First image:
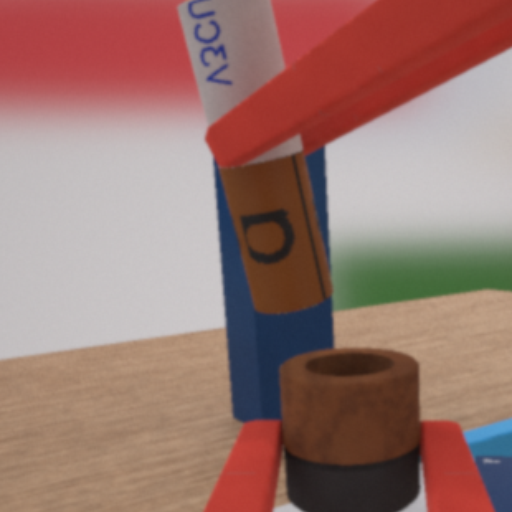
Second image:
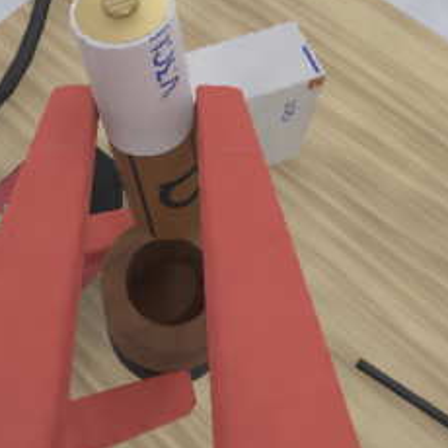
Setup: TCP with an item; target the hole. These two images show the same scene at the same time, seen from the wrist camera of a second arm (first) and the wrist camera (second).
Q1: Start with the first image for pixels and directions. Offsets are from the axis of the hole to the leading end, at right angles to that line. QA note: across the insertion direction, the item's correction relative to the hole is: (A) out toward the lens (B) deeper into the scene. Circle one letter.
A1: A

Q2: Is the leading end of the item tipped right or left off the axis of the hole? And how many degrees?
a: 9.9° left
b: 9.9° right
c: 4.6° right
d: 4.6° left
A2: b

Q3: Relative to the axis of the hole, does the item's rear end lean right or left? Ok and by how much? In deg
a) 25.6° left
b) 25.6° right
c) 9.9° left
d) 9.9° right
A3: c

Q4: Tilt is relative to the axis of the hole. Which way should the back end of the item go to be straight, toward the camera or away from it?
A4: Away from the camera, by 5.6°.

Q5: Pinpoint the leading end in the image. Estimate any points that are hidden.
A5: (294, 300)

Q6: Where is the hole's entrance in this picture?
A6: (349, 363)

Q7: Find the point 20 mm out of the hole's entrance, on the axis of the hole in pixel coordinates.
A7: (345, 251)

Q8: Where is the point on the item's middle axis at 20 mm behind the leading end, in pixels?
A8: (268, 189)

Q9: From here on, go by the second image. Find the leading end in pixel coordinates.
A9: (171, 203)

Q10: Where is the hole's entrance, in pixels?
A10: (169, 280)

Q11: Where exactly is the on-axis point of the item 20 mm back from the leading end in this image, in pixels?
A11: (154, 136)

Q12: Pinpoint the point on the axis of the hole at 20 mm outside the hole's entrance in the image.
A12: (171, 238)

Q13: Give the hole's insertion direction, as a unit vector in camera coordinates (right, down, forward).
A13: [0.01, 0.59, 0.81]

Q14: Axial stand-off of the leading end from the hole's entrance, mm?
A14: 11 mm

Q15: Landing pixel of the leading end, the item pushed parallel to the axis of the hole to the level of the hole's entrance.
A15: (170, 228)

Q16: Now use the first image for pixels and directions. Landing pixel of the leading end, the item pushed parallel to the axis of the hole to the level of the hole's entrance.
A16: (297, 361)

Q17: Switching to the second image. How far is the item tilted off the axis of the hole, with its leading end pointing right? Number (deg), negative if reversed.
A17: 8.5
